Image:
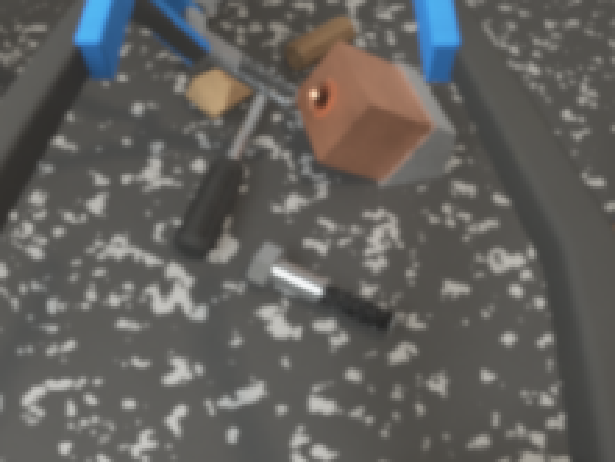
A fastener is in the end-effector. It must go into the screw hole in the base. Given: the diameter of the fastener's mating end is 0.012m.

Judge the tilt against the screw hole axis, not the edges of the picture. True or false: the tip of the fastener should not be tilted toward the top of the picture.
False
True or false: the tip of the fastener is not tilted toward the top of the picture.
True
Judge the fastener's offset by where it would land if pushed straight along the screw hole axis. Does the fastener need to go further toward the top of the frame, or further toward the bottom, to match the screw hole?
Further toward the top
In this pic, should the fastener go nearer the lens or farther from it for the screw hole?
Farther
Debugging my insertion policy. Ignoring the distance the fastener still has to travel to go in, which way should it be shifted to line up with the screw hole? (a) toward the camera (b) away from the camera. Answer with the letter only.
b
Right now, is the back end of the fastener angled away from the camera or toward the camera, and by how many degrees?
Away from the camera, 5.5 degrees
